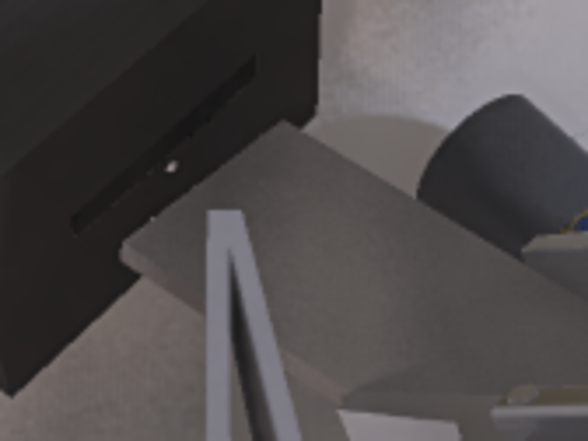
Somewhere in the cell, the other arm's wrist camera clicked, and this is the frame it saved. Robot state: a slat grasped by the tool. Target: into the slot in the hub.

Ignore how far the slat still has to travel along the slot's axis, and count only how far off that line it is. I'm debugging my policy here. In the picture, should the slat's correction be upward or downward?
Upward

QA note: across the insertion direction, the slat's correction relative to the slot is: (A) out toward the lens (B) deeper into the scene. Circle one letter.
A

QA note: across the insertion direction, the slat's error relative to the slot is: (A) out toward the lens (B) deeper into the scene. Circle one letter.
B

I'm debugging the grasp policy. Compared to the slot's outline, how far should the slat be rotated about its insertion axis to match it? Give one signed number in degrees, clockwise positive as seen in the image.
-14°

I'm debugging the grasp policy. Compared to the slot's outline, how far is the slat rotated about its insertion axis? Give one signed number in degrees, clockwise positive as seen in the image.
14°

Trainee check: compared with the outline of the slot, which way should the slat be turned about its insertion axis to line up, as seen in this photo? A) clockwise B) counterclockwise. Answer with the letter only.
B

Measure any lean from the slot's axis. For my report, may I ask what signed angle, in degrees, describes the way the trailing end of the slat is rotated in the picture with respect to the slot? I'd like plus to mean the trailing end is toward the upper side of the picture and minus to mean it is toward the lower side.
+2°

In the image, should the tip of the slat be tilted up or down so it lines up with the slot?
up

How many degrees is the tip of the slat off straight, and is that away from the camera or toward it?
3°, toward the camera

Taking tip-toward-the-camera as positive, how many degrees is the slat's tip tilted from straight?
3 degrees
